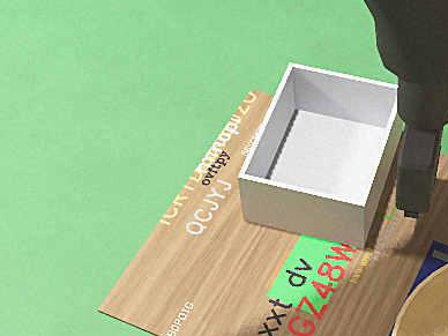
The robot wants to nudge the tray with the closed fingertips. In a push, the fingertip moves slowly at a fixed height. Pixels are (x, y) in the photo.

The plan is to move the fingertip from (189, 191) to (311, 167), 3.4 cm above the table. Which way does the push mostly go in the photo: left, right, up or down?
right

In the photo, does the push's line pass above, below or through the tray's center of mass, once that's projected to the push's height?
Below it

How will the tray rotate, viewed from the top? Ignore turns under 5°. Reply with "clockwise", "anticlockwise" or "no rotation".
anticlockwise
